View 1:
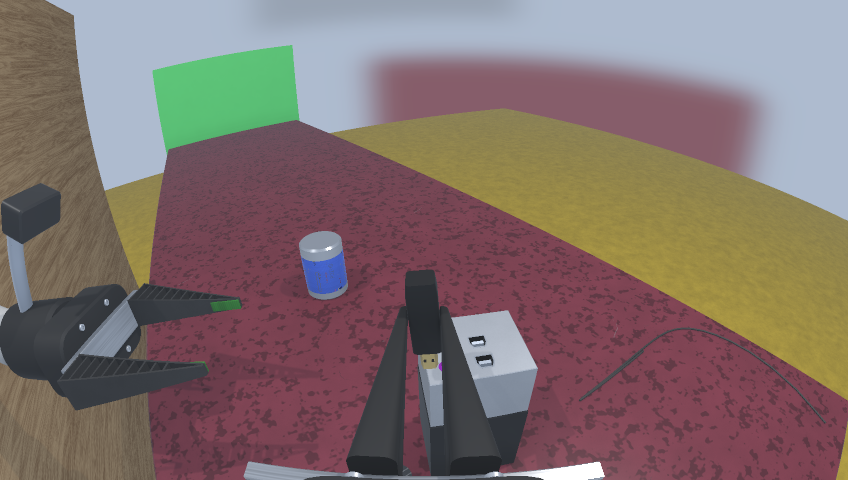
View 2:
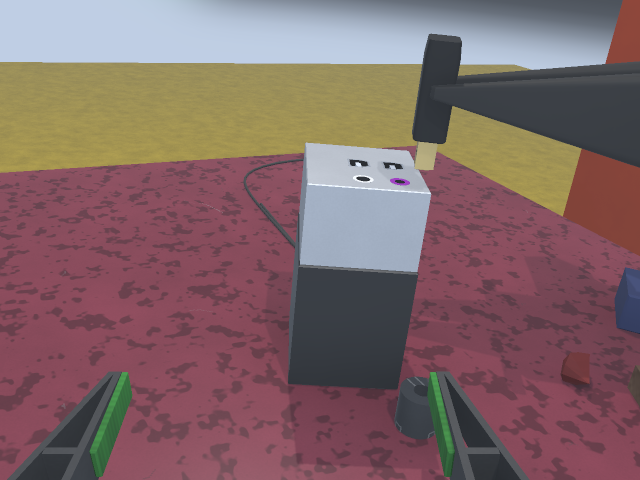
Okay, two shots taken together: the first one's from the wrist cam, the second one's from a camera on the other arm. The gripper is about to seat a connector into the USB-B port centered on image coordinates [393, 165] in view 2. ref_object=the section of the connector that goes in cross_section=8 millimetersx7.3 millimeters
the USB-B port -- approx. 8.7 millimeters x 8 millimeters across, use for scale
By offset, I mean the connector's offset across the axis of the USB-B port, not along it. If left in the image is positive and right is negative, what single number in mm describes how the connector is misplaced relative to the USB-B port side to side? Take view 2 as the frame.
-12.4 mm

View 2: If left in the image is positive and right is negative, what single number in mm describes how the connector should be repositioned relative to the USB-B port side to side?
+12.4 mm

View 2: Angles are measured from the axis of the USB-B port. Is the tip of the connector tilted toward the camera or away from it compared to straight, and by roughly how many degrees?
Away from the camera, 4°

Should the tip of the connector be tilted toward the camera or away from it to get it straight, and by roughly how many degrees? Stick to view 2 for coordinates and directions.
Toward the camera, 4°

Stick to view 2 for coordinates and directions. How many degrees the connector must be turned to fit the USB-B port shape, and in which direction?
8° counterclockwise

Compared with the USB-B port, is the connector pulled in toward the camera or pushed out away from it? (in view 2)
Pulled in

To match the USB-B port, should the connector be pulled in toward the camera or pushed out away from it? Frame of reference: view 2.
Pushed out

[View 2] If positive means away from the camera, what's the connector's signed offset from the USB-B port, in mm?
-27.6 mm
